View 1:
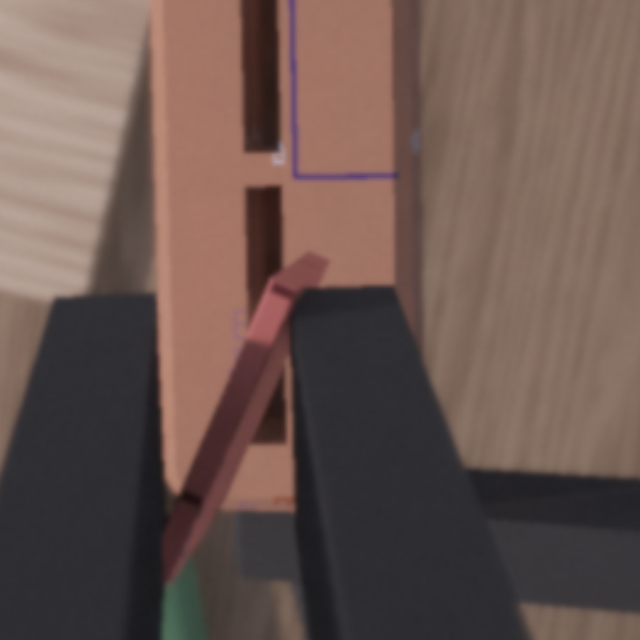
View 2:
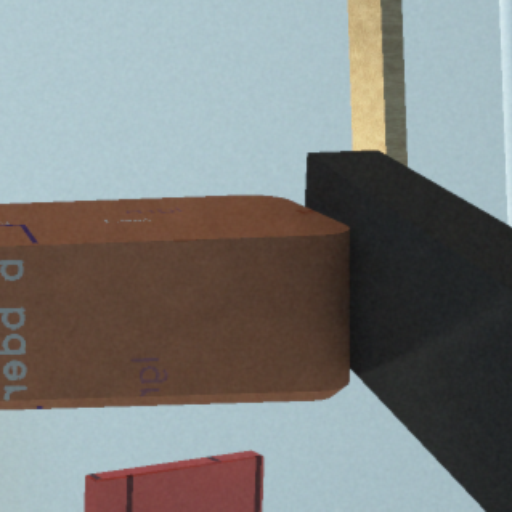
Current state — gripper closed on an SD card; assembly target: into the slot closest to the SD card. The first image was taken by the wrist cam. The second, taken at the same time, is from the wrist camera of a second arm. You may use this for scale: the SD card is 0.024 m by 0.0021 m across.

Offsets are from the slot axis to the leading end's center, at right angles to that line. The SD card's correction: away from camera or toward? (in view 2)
Away from the camera.
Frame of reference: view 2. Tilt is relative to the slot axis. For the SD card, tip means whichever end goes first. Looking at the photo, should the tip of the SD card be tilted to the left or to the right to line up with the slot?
To the left.
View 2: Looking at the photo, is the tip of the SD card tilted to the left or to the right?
To the right.
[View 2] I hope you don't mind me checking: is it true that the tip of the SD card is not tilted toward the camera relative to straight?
Yes
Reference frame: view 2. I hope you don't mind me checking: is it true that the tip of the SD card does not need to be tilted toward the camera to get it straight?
No
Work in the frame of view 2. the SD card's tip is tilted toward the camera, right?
no
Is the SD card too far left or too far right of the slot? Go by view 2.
right
